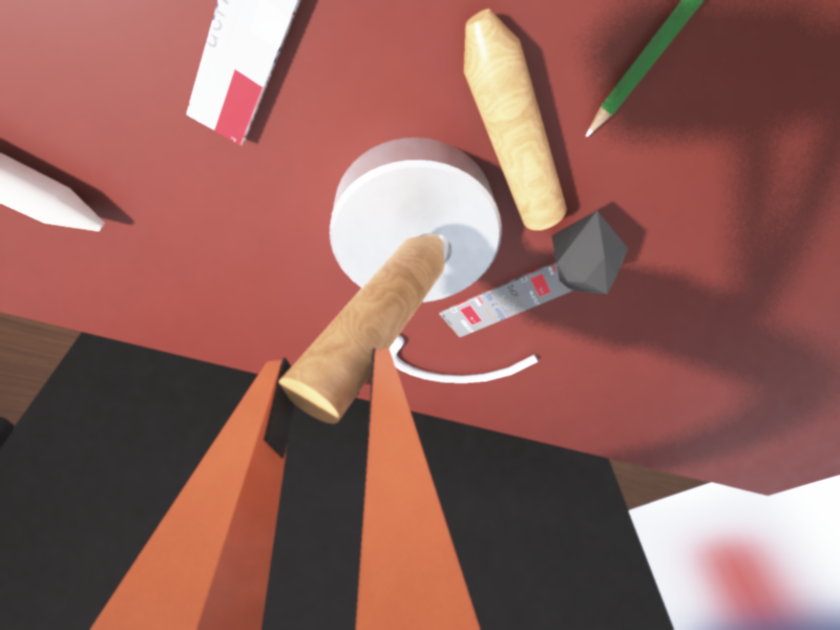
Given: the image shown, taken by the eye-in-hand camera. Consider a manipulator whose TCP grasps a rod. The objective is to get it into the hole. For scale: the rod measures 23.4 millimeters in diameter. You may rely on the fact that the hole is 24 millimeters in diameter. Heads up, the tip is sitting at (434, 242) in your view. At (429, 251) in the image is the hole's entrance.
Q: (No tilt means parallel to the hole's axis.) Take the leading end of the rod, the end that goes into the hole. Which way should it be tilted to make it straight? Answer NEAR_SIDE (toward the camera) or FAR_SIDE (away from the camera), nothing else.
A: NEAR_SIDE
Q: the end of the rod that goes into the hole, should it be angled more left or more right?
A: left
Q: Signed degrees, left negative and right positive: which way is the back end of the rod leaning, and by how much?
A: -29°
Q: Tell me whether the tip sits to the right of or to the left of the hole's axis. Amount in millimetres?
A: 3 mm right
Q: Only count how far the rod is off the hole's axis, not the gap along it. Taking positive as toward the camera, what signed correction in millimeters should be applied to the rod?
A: -14 mm
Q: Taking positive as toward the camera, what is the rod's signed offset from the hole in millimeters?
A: +14 mm
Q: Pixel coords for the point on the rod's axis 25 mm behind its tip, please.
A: (410, 272)
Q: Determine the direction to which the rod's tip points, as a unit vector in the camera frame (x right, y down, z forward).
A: [0.42, -0.67, 0.61]
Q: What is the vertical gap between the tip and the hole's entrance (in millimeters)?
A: 11
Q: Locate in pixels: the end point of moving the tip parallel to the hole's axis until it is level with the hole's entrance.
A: (433, 228)
